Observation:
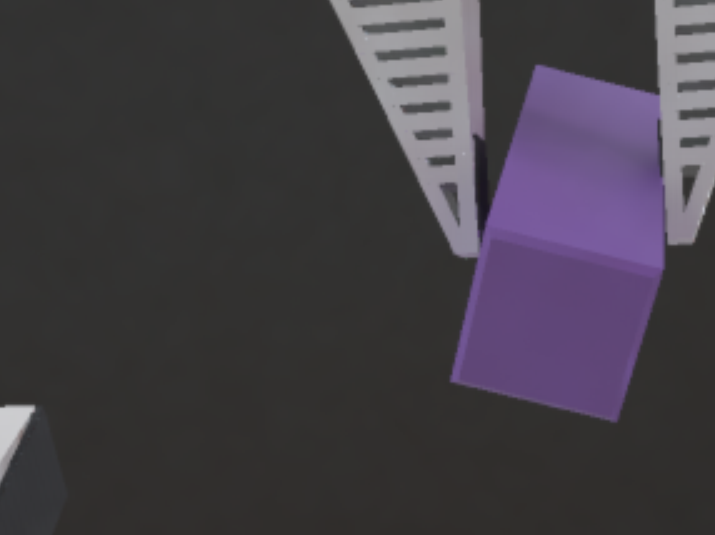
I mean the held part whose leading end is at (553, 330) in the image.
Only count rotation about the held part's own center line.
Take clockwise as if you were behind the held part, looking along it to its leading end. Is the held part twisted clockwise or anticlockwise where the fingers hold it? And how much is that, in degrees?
18.9° anticlockwise

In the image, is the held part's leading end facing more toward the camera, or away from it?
Toward

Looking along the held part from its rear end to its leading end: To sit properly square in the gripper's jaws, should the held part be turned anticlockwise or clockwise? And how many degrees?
18.9° clockwise
